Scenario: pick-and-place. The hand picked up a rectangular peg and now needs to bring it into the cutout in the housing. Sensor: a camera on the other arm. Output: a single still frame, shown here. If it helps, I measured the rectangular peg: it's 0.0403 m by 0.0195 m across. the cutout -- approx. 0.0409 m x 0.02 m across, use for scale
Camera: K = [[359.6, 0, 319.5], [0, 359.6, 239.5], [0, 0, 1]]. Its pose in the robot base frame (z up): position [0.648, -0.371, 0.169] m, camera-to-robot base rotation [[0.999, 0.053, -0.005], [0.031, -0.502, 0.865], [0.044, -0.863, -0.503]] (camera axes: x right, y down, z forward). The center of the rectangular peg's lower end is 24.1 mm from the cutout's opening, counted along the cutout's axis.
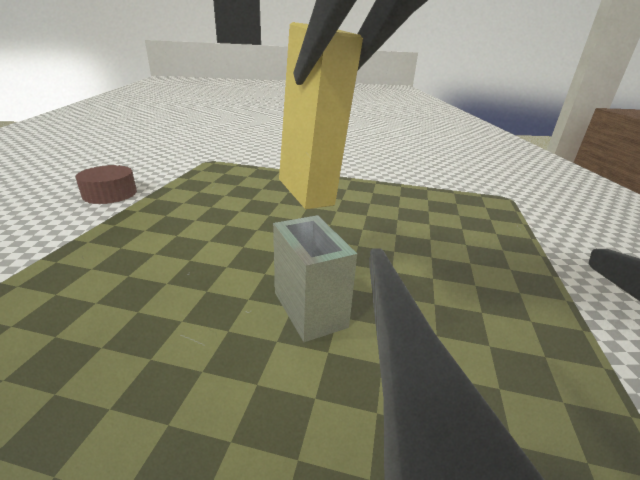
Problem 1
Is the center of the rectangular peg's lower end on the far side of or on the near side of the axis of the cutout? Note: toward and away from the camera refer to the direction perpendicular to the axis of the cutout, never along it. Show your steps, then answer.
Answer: Tip at [305, 193], cutout at [312, 237]
Gap along the axis ≈ 24.1 mm
Pushed straight in, it lands at [304, 227]
Its miss has a component of 9.5 px to the far side
Scale that way ≈ 0.77 px/mm
Offset = 9.5 / 0.77 = 12.3 mm
So: far side

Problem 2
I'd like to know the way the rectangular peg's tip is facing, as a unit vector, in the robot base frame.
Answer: [-0.08, 0.05, -1.00]

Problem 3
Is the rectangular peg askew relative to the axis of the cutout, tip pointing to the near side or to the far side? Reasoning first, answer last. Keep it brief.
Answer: If it were straight, the rectangular peg would be seen about 67° from end-on
It's seen about 64° from end-on
Its back end leans 67 - 64 = 3° to the near side, so its tip points to the far side
So: far side

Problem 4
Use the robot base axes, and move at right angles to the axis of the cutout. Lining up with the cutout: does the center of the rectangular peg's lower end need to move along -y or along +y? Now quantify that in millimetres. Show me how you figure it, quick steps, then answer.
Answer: Move right ≈ 5.2 mm, along [1.00, 0.04, 0.00]
Move to the far side ≈ -12.4 mm, along [-0.04, 1.00, 0.00]
y: 5.2 × 0.04 + -12.4 × 1.0 = -12.2 mm
So: -y, 12.2 mm

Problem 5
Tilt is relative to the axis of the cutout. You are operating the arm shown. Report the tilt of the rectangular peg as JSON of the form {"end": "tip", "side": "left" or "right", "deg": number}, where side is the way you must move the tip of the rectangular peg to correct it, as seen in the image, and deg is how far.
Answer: {"end": "tip", "side": "right", "deg": 5}

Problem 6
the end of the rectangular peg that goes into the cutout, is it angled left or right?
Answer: left

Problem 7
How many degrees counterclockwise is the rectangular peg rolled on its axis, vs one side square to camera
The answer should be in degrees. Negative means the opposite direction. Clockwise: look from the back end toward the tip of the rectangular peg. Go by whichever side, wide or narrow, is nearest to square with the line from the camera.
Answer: +27

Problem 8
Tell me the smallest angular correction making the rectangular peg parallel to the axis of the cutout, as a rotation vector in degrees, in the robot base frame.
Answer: [-3, -5, 0]

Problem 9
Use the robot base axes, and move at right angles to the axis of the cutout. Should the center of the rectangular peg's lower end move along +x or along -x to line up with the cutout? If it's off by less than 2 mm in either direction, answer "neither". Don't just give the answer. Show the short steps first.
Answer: Move right ≈ 5.2 mm, along [1.00, 0.04, 0.00]
Move to the far side ≈ -12.4 mm, along [-0.04, 1.00, 0.00]
x: 5.2 × 1.0 + -12.4 × -0.04 = 5.7 mm
So: +x

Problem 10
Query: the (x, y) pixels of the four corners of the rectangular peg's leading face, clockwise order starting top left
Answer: [281, 181], [305, 179], [331, 206], [305, 209]

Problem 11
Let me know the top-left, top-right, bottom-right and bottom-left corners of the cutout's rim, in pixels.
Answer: [285, 225], [313, 220], [342, 250], [311, 257]

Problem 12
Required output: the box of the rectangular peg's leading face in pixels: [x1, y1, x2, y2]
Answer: [281, 179, 331, 209]

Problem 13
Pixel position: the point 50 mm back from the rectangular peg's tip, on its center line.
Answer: [315, 109]

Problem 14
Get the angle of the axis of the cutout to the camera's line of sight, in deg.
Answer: 60°

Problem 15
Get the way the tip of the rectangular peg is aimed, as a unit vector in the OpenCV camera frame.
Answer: [-0.13, 0.83, 0.54]

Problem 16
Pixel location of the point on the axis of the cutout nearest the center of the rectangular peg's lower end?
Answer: [313, 201]

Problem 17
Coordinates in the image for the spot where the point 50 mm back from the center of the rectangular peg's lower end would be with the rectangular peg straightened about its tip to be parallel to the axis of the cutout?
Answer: [307, 107]
